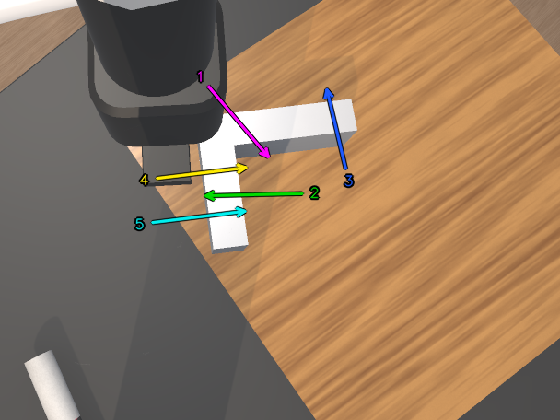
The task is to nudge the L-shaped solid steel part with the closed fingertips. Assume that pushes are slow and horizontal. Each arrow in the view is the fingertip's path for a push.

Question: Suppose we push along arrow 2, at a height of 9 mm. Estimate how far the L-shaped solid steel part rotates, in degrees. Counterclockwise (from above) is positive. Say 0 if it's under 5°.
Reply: -13
